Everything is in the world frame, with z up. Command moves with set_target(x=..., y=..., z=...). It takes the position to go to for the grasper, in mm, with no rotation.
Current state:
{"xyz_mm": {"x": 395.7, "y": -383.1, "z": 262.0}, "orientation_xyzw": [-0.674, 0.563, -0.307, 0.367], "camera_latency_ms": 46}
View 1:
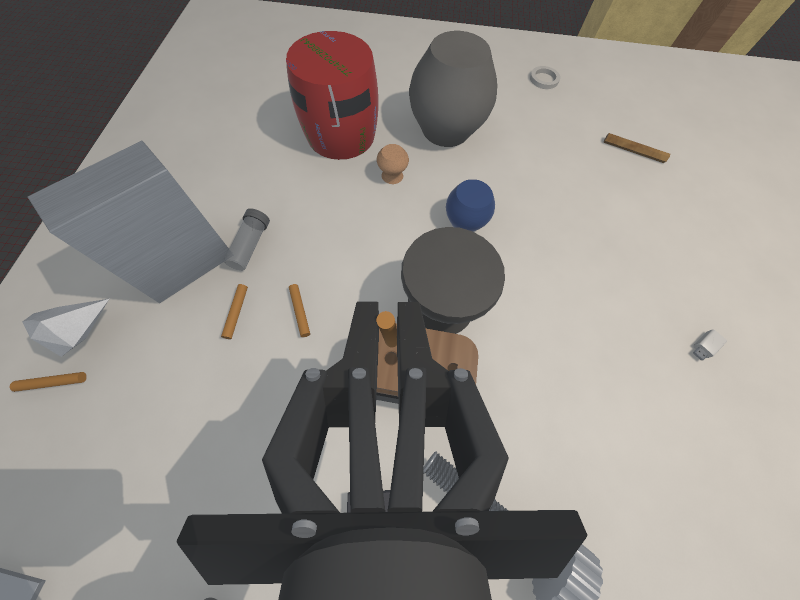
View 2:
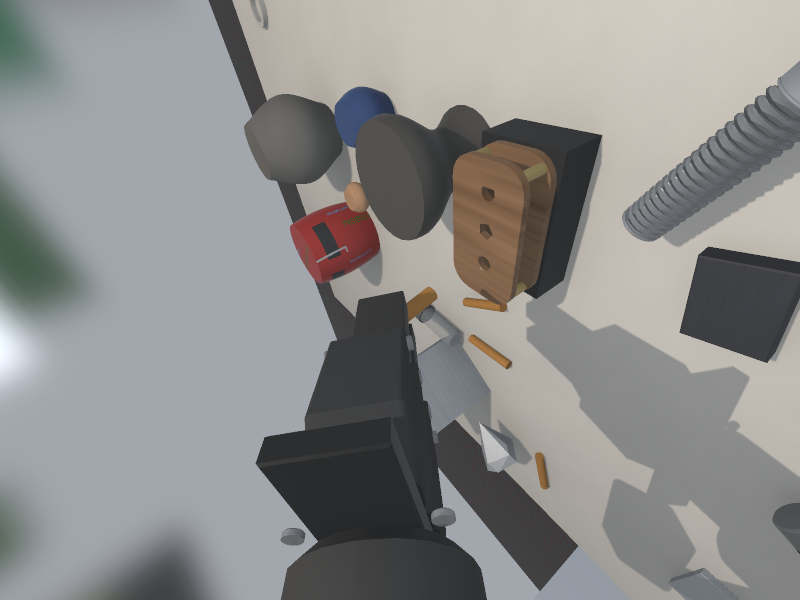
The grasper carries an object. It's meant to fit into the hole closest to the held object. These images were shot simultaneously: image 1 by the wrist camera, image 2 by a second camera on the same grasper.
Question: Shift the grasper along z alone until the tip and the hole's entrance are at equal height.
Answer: set_target(x=395.7, y=-383.1, z=228.1)
